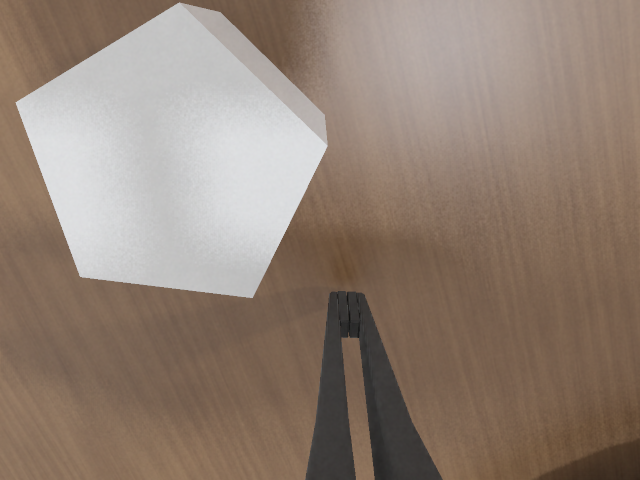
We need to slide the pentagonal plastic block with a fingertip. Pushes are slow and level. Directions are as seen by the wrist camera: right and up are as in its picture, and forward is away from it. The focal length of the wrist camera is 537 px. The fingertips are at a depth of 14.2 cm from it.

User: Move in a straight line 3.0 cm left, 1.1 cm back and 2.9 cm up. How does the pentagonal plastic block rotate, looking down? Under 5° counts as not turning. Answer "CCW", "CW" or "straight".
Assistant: CW
